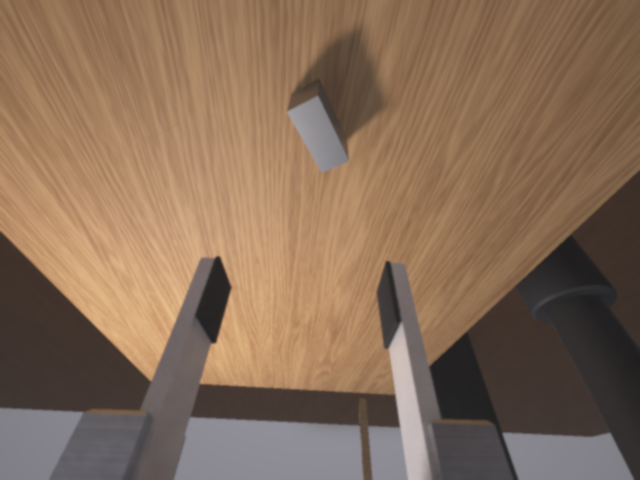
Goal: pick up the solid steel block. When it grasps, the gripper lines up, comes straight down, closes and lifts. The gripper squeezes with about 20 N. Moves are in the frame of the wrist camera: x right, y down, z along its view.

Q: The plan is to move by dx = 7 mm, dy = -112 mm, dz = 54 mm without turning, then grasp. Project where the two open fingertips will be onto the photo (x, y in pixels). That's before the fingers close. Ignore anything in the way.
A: (268, 73) and (372, 76)

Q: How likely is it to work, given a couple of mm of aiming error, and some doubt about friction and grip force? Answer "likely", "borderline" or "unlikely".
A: unlikely

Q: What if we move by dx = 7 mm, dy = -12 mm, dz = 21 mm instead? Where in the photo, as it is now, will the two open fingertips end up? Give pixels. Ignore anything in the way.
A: (255, 243) and (384, 246)

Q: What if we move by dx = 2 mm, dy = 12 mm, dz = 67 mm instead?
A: (263, 279) and (360, 282)

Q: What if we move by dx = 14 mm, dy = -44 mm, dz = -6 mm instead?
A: (258, 158) and (420, 162)

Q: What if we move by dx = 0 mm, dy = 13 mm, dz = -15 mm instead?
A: (213, 314) and (389, 319)

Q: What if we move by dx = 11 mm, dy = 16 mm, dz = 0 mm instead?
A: (255, 310) and (408, 315)

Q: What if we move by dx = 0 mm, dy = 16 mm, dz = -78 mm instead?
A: (34, 461) and (505, 475)

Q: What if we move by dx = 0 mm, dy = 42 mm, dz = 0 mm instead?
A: (226, 376) and (380, 381)

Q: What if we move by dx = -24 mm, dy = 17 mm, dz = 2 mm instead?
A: (169, 312) and (320, 316)
